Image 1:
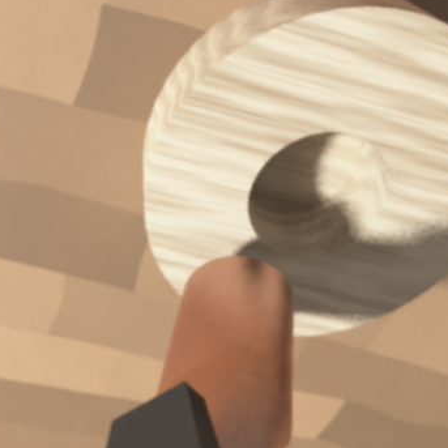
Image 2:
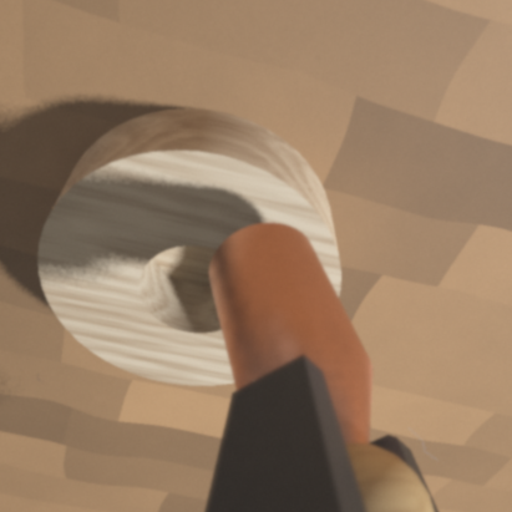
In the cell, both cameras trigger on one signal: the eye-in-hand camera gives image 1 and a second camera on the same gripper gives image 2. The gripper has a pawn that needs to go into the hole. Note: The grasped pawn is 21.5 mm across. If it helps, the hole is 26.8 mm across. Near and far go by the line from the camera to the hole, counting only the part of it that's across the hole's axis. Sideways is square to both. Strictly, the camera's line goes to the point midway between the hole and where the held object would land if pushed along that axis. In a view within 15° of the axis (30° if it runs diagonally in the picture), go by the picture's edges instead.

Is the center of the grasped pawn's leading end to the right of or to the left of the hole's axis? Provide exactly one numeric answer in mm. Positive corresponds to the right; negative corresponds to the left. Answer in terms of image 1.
-20.4
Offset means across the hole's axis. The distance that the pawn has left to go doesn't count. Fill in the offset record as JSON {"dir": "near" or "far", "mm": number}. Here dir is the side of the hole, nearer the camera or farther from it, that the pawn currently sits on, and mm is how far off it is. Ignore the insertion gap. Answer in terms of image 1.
{"dir": "far", "mm": 8.6}
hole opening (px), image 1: (317, 199)
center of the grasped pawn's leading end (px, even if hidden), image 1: (237, 300)
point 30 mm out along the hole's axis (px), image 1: (365, 294)
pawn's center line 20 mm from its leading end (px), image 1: (227, 371)
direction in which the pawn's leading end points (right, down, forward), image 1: [0.22, -0.62, 0.75]
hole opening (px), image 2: (196, 292)
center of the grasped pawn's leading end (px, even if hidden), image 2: (262, 266)
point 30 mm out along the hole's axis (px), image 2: (182, 393)
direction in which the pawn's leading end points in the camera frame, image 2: [-0.21, -0.62, 0.75]
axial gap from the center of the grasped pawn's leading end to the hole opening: 11.1 mm
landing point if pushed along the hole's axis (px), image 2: (261, 235)
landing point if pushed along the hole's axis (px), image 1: (230, 267)
